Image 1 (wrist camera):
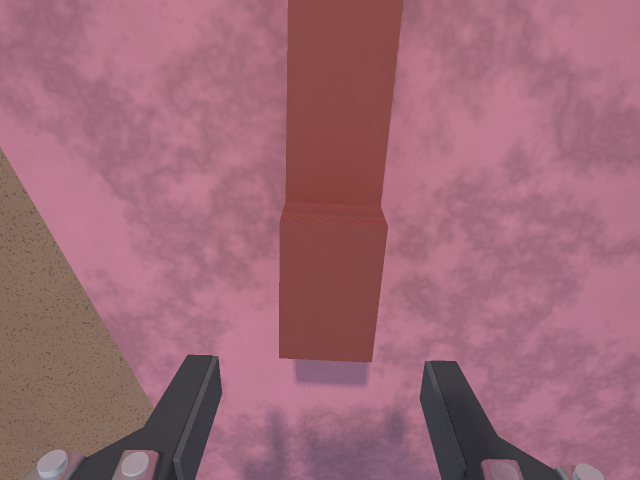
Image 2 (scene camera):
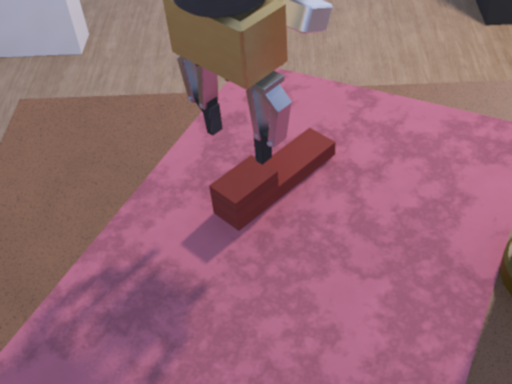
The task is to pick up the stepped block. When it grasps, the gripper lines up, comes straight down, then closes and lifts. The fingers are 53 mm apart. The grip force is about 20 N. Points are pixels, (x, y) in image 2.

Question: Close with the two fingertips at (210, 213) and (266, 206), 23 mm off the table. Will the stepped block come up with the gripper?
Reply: No
